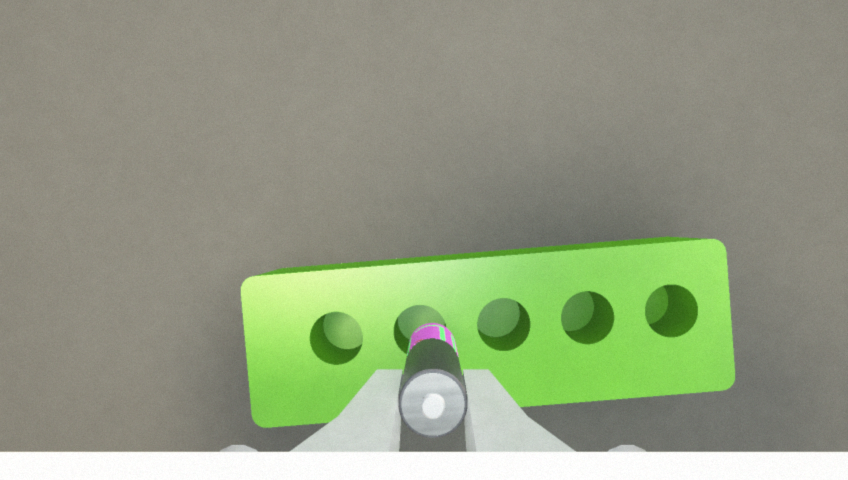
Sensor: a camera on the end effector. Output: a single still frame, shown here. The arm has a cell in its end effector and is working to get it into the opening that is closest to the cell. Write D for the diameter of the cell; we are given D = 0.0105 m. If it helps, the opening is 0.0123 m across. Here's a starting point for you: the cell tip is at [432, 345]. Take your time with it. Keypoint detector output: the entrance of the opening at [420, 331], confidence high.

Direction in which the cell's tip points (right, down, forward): [0.00, -0.01, 1.00]
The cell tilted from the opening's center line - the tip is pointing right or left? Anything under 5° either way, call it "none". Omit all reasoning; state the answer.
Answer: none
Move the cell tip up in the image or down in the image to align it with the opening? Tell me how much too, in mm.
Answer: Up, 2.9 mm
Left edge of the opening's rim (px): [393, 331]
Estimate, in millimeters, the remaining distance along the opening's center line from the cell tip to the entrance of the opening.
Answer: Hard to tell from nearly end-on: probably 0 to 12 mm. A side view would help.
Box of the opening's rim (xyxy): [393, 304, 446, 357]
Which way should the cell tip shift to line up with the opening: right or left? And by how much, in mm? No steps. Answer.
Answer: Left, 2.8 mm
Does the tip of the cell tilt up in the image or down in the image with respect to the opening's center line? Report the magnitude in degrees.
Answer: Down, 1°
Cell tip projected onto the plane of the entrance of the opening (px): [432, 344]
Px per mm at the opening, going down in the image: 4.4
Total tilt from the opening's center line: 1°
